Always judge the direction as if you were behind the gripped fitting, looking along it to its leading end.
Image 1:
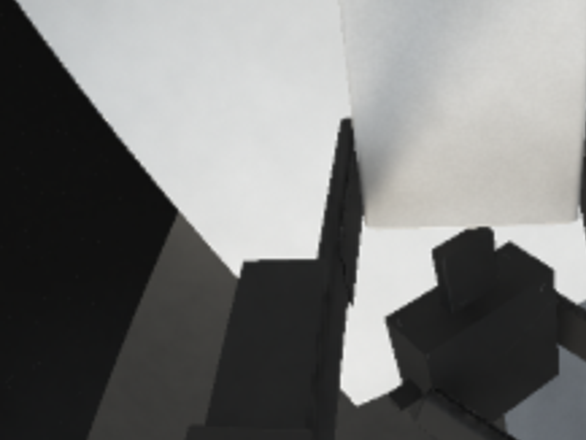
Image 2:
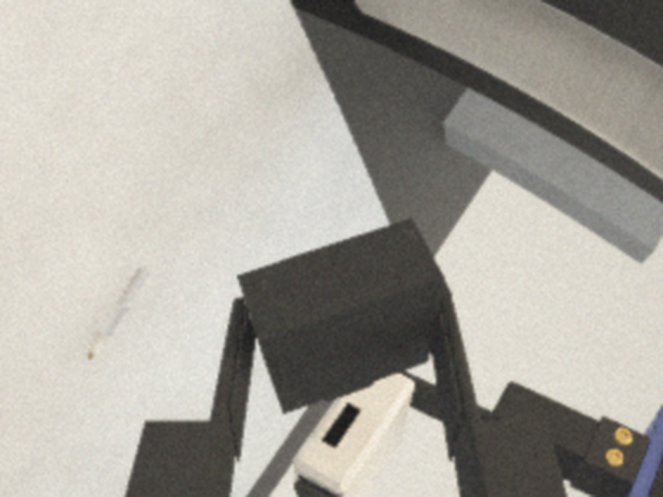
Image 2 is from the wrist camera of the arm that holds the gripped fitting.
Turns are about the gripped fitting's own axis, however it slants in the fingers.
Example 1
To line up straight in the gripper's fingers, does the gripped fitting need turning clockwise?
yes
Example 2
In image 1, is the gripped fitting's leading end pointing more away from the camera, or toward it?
toward
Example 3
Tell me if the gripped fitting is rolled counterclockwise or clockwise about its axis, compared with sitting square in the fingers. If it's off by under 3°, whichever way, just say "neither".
counterclockwise
